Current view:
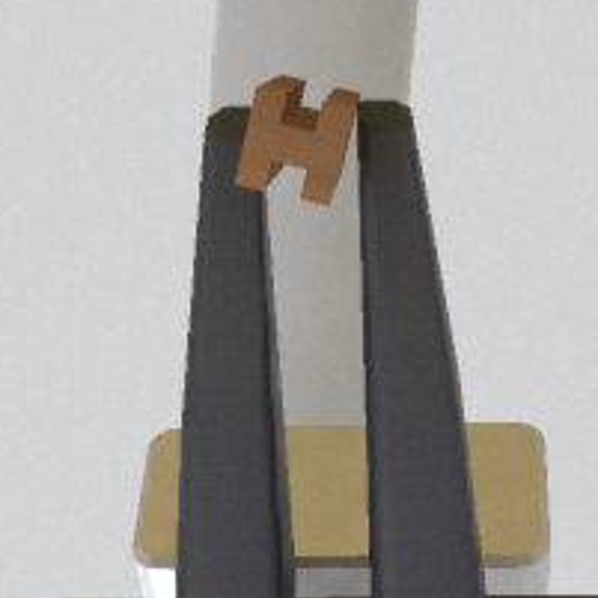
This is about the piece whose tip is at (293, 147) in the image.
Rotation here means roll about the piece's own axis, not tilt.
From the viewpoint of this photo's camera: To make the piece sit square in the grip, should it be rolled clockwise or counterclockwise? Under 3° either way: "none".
counterclockwise

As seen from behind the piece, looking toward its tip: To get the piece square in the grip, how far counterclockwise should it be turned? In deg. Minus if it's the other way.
-15

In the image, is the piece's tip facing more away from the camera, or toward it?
toward

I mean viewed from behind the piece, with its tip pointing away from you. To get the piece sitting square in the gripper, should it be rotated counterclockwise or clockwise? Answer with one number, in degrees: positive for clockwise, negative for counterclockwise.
15

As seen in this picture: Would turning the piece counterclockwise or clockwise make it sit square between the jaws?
counterclockwise
